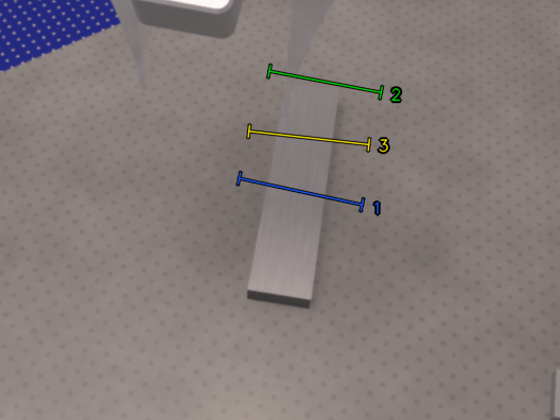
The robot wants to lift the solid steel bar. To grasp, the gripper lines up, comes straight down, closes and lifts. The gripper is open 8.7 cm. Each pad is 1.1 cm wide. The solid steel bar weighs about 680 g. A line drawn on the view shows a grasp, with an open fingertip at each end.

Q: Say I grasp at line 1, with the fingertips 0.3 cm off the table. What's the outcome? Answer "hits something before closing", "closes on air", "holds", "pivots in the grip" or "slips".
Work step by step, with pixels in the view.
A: Open fingertips: (239, 178) and (362, 204)
Way in: clear.
The fingers overlap it by 0.9 cm from their tips.
Width at the pads: 4.0 cm
Once gripped, the pads press on it about 5° from head-on.
Weight: about 680 g
Center of mass: (296, 185), 0.3 cm horizontally from the middle of where it's gripped
The pads can hold that.
Answer: holds
